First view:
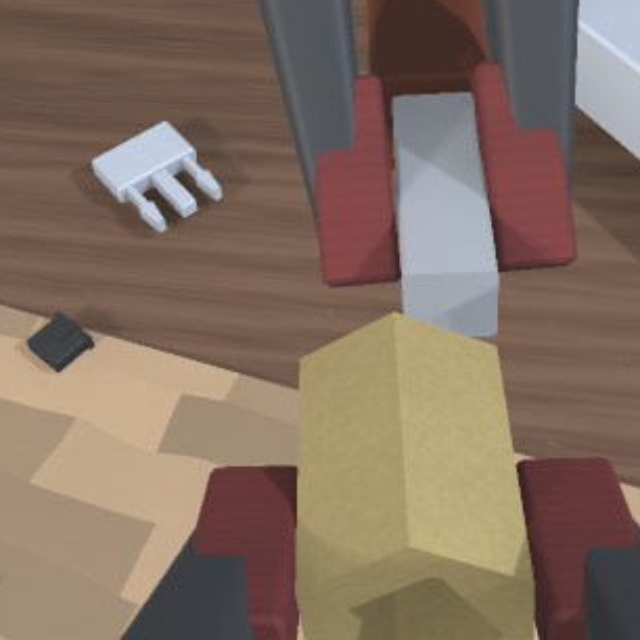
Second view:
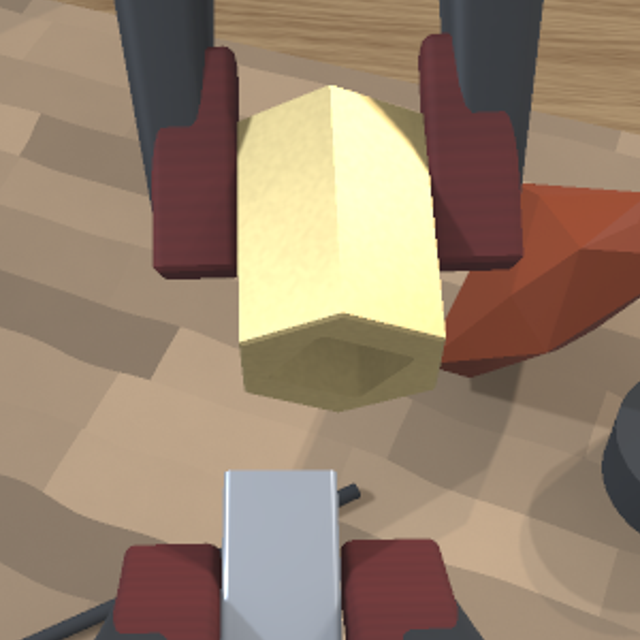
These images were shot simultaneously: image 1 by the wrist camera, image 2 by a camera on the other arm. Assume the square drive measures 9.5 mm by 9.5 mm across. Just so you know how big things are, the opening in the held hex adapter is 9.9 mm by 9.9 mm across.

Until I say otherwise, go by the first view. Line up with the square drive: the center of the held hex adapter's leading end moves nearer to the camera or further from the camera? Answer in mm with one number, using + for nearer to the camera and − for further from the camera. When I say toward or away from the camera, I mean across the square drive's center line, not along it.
-1.4

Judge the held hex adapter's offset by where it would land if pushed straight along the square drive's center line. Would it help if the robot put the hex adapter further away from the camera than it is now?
Yes

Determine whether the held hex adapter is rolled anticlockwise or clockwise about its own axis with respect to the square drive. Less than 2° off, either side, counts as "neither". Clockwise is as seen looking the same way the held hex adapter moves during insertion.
anticlockwise

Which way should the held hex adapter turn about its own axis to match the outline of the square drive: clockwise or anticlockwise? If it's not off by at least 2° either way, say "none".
clockwise

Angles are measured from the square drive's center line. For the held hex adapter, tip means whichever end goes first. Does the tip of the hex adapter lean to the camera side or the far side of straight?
It leans to the far side, by 3°.

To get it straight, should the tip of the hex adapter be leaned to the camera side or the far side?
Lean it 3° to the camera side.

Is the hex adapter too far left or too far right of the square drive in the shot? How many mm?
Left, 5.3 mm
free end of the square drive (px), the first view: x=450, y=306
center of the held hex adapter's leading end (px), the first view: x=400, y=388
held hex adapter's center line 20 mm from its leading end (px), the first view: x=414, y=576
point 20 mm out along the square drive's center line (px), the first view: x=466, y=473
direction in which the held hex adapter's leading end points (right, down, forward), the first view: [0.03, -0.60, 0.80]
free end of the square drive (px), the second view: x=282, y=492
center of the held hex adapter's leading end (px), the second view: x=340, y=368
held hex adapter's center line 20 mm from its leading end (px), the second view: x=330, y=185
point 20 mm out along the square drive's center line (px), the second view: x=280, y=296
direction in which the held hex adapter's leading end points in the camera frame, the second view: [-0.04, 0.86, -0.51]
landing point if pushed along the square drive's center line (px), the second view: x=344, y=486
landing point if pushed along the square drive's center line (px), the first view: x=396, y=299

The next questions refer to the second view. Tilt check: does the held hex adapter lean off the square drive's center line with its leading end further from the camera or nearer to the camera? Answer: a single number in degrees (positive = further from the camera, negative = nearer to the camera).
+3
